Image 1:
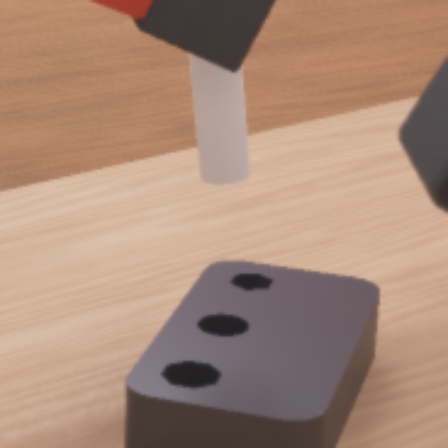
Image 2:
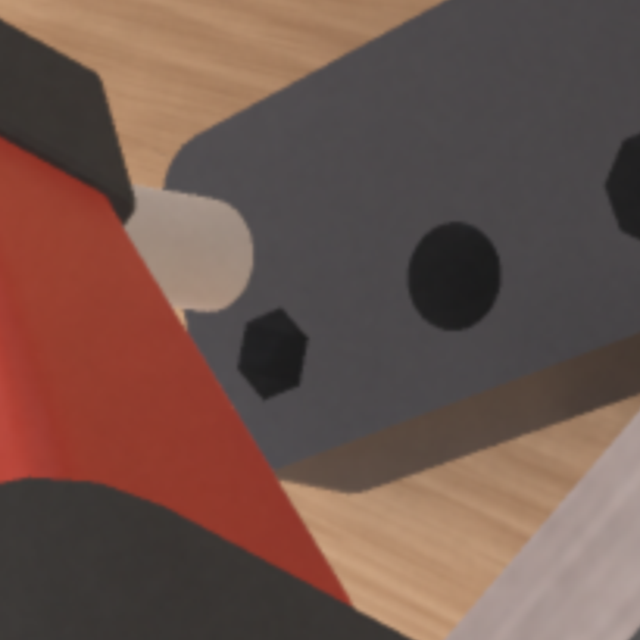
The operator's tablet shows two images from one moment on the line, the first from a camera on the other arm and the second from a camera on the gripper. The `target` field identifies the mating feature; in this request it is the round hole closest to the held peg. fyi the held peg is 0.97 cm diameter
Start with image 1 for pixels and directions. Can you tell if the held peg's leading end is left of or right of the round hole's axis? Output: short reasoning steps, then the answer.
Tip at (225, 175), round hole at (223, 325)
Gap along the axis ≈ 29.5 mm
Pushed straight in, it lands at (219, 313)
Its miss has a component of 4.8 px left
Scale that way ≈ 5.07 px/mm
Offset = 4.8 / 5.07 = 0.9 mm
Answer: left
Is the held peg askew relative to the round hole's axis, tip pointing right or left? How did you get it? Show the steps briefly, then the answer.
Tip at (225, 175)
20 mm back along its center line: (216, 76)
If it were straight, that would be at (230, 76)
The difference has a component of 13.1 px left
At about 5.35 px/mm, that's 13.1 / 5.35 = 2.4 mm
Its rear end leans asin(2.4 / 20) = 7° that way, so its tip points right
Answer: right
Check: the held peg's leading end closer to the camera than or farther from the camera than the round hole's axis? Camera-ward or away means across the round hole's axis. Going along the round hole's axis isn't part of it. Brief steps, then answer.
Image 1: tip at (225, 175), round hole at (223, 325)
Image 2: tip at (207, 254), round hole at (453, 276)
Let g be the gap along the axis, d the offset away from image 1's camera, and s the offset to the right in image 1
s ≈ -1.0 mm
In image 1 it looks 28.8 mm out along the axis: 0.9 g + 0.43 d = 28.8
In image 2 it looks 4.5 mm across the axis (down is positive): 0.76 d - 0.65 s = 4.5
Solving: g = 29.6 mm, d = 5.1 mm
Answer: farther
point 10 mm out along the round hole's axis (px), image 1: (225, 278)
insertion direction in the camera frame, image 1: [-0.01, 0.92, 0.39]
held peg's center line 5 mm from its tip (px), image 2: (170, 248)
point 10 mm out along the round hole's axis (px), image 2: (385, 255)
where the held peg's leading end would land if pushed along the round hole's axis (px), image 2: (418, 315)
